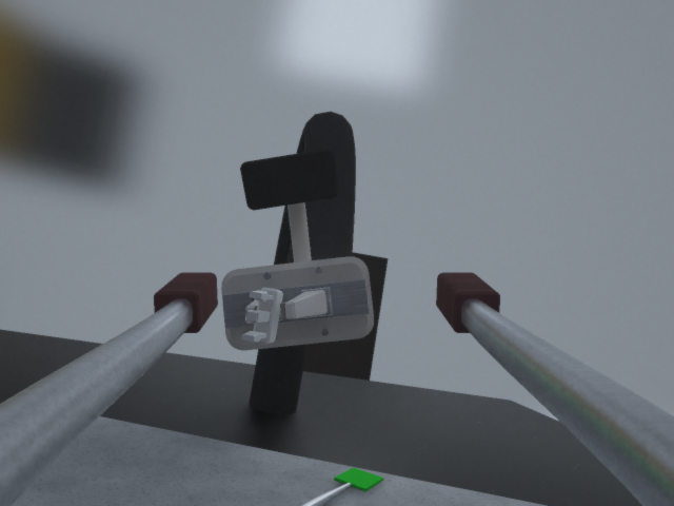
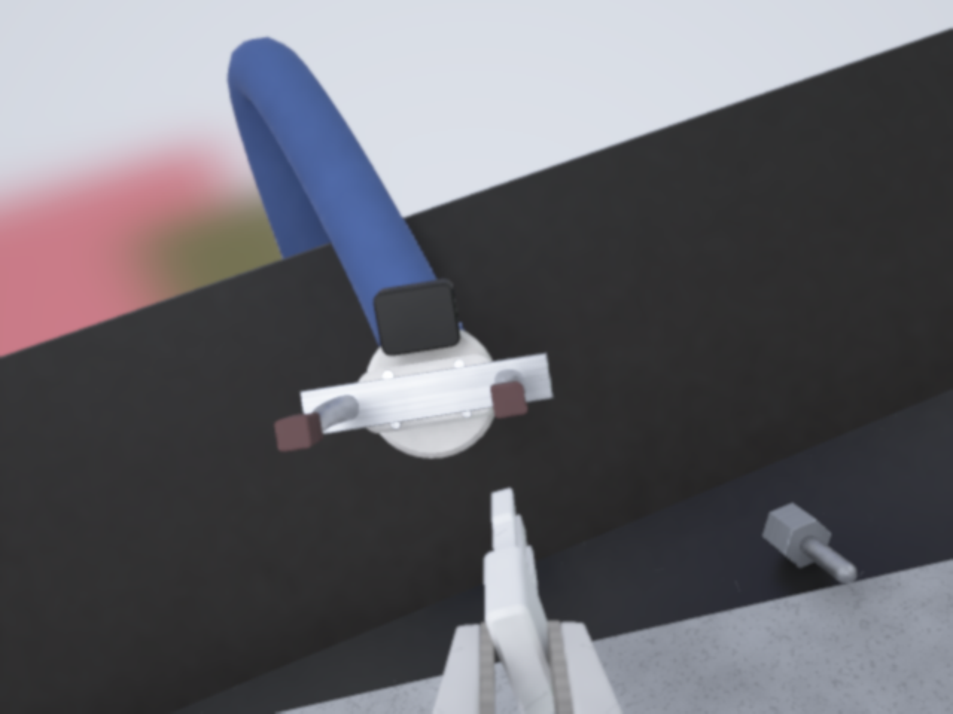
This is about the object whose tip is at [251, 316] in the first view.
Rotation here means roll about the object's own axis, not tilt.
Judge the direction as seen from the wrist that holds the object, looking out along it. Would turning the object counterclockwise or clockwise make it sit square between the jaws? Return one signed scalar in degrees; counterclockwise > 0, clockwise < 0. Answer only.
-15
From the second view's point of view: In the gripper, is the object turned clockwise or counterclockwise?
Counterclockwise
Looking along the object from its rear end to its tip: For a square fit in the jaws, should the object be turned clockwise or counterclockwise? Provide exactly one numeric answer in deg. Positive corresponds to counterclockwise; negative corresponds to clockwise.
-15
